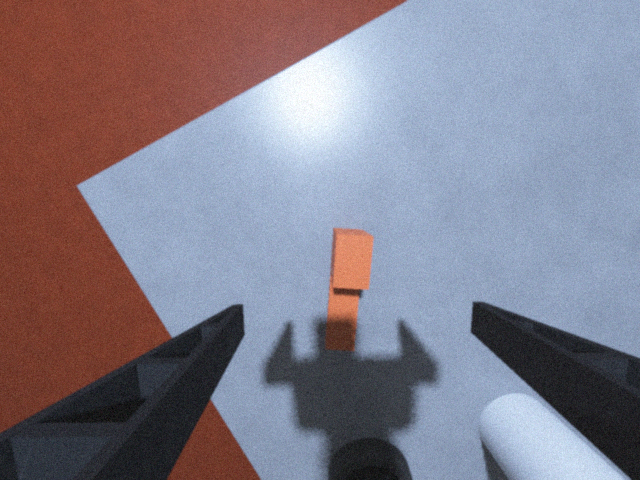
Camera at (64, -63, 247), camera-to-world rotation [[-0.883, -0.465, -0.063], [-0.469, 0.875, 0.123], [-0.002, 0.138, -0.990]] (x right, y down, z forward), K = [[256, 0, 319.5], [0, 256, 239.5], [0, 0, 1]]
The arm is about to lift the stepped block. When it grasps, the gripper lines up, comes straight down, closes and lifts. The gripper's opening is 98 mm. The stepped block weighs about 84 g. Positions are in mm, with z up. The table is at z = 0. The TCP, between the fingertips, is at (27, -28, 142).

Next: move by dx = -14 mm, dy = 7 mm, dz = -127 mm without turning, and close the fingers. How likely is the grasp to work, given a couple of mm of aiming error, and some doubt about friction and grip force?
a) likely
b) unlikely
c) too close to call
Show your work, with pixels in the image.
Open fingertips: (294, 271) and (399, 270)
Their height above the table: 15 mm
Way in: clear.
The fingers overlap it by 39 mm from their tips.
Width at the pads: 28 mm
Once gripped, the pads press on it head-on.
Weight: about 84 g
Center of mass: (346, 274), 1 mm horizontally from the middle of where it's gripped
The pads can hold that.
Answer: a
